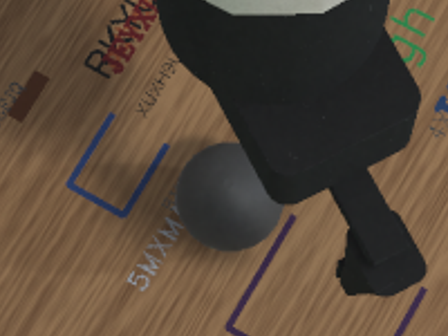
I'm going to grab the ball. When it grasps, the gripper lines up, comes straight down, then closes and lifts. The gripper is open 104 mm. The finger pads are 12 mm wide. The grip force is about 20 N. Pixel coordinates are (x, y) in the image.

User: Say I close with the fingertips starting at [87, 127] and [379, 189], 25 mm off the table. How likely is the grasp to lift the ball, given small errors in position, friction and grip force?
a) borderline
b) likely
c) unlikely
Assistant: a
